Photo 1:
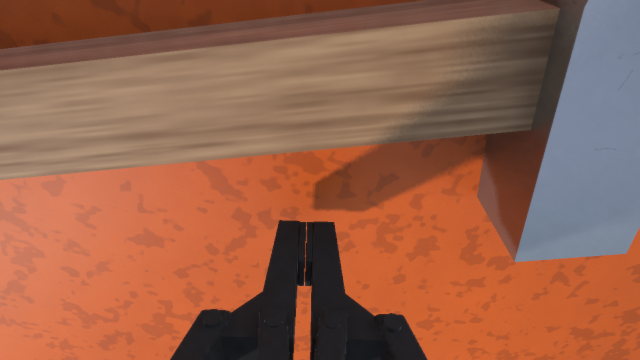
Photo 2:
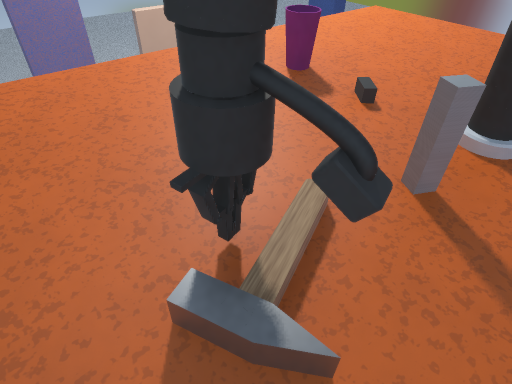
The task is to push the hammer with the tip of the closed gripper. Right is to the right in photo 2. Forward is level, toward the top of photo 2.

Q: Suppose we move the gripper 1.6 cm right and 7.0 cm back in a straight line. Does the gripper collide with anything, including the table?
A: Yes
